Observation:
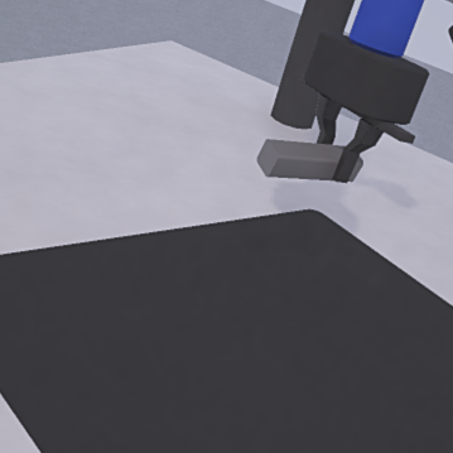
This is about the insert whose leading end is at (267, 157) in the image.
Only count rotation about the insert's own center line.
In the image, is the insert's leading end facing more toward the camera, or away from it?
Toward
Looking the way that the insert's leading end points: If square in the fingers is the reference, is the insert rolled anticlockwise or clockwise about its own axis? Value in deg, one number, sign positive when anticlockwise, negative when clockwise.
16
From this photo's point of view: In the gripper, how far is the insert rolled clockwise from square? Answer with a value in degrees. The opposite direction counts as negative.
16
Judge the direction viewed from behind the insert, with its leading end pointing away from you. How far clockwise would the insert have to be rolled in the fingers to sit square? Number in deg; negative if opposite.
16
